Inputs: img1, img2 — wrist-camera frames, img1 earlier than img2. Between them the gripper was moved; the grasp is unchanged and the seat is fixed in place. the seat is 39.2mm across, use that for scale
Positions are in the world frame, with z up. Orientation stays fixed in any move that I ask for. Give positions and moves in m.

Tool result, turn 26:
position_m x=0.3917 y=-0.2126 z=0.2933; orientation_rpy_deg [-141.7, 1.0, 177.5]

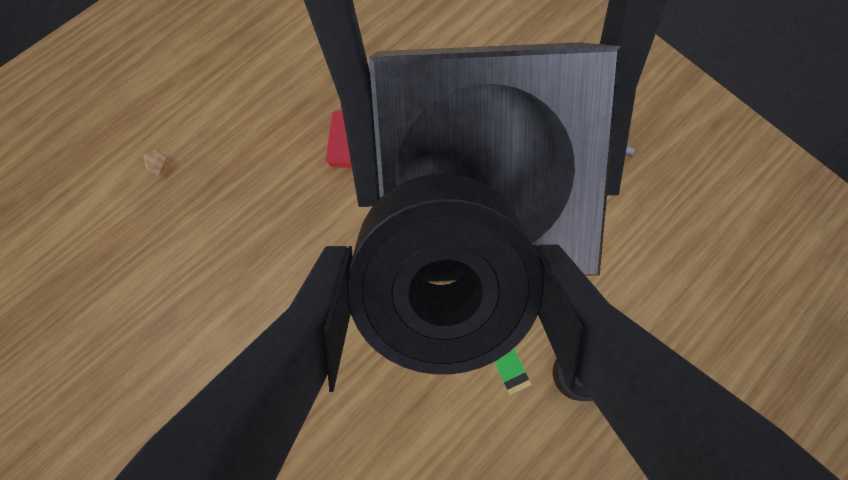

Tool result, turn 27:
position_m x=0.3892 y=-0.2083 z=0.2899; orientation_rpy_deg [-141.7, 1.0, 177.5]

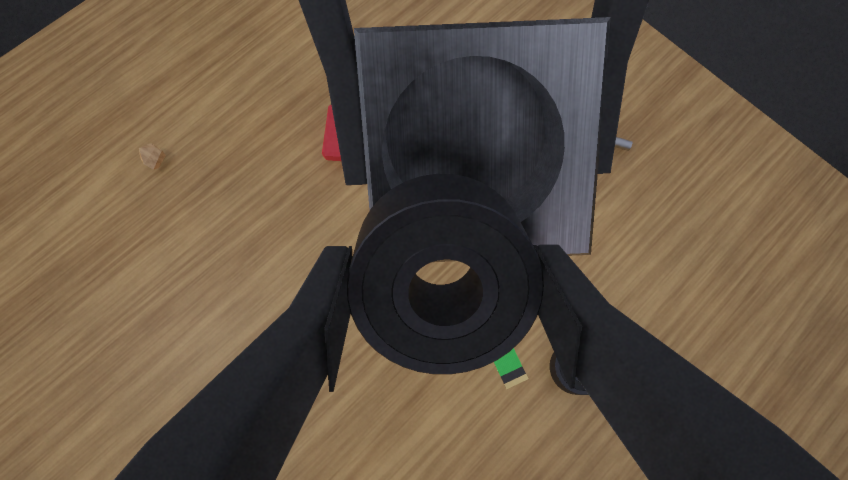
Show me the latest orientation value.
[-141.7, 1.0, 177.5]
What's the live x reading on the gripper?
0.3892
